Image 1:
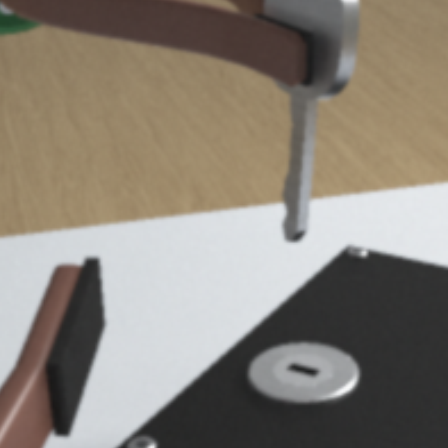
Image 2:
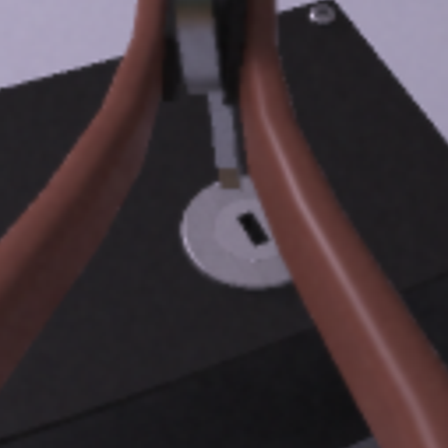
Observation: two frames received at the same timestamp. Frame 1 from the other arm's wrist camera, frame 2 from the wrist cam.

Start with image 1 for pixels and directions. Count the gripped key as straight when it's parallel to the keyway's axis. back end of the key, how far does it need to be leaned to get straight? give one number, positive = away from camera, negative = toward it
-7°
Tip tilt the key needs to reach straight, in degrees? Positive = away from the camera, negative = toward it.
+7°
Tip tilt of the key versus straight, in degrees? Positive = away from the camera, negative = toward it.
-7°
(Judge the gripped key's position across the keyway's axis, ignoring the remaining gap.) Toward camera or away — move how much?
11.3 mm toward the camera.
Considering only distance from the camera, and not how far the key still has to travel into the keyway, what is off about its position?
It is too far from the camera
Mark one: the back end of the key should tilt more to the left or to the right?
left
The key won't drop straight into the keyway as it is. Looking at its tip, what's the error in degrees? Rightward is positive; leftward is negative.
-4°
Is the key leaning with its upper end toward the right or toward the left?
Its upper end is leaning toward the right.
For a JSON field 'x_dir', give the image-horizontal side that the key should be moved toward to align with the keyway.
right
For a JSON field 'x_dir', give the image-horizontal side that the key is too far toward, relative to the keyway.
left
